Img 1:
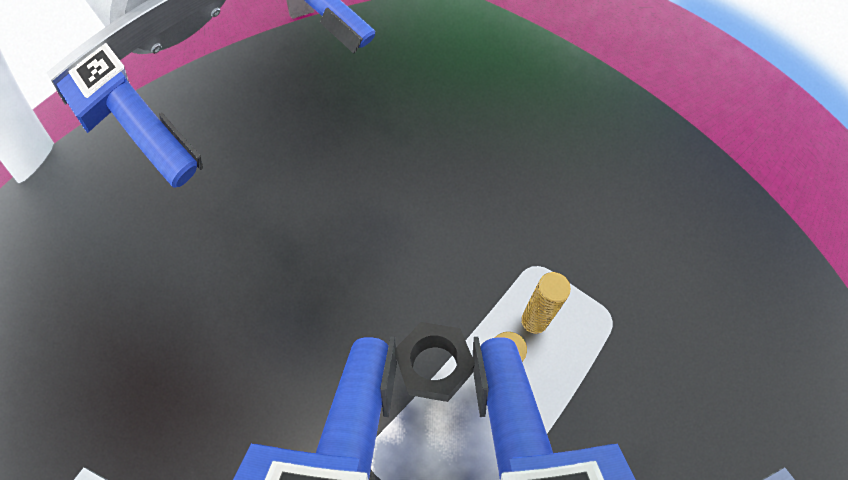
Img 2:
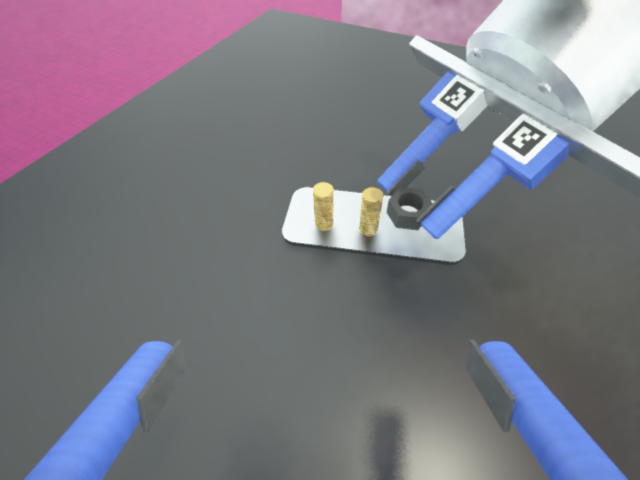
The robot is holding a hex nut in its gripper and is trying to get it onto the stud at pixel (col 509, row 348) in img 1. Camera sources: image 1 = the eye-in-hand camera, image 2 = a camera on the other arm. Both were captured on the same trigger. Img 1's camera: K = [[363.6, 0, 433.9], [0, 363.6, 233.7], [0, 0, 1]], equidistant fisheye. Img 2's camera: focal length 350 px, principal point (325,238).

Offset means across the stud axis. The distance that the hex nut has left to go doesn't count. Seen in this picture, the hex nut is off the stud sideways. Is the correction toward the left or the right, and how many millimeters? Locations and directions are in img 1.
Toward the right, 19.3 mm
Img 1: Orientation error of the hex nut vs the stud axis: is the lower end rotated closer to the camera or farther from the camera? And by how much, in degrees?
0.6 degrees closer
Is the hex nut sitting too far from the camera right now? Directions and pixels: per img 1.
No
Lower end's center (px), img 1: (434,367)
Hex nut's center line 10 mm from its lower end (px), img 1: (434,357)
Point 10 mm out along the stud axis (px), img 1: (515,337)
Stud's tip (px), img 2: (372,194)
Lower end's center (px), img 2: (407,215)
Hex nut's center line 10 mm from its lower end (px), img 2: (410,202)
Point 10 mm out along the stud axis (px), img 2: (374,181)
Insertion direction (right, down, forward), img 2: [0.02, 0.61, 0.79]
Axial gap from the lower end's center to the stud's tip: 0.9 mm
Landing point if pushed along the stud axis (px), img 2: (407,216)
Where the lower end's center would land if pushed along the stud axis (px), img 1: (434,368)
